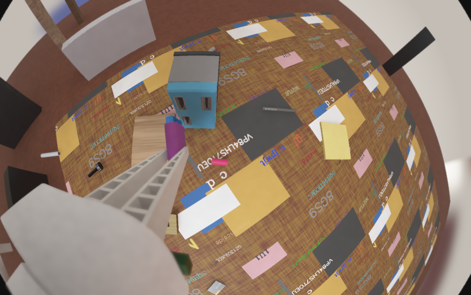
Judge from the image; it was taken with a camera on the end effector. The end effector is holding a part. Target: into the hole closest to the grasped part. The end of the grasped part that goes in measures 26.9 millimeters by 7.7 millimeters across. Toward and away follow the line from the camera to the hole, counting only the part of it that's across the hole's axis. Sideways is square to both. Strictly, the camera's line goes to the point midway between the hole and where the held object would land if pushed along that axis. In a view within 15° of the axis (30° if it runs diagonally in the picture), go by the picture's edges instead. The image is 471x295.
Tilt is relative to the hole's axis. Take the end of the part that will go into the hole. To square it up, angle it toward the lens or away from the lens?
Away from the lens
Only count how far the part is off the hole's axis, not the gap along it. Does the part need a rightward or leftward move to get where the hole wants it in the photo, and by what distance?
Rightward, 4.7 mm
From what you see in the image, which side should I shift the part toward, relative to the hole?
The right
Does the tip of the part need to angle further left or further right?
Further right
